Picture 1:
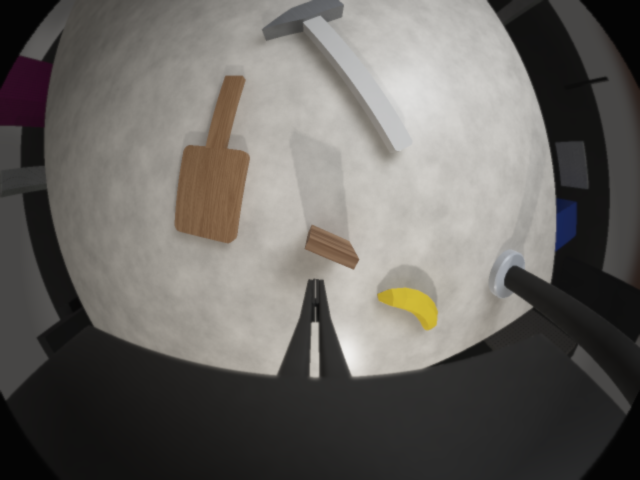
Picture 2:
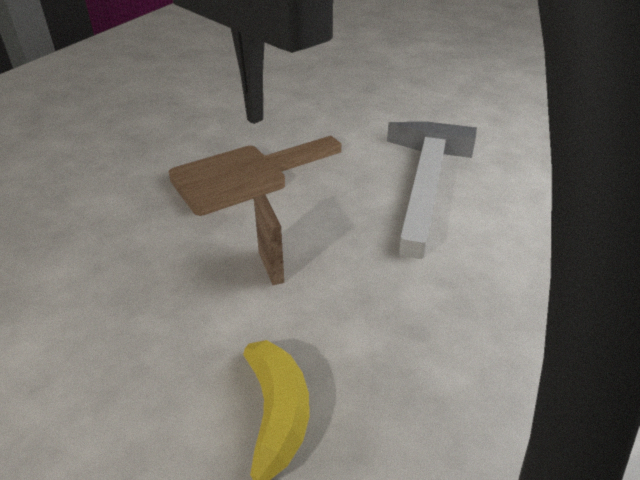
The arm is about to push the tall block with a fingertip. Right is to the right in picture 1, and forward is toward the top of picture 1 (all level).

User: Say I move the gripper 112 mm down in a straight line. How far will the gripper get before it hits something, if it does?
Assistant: About 87 mm
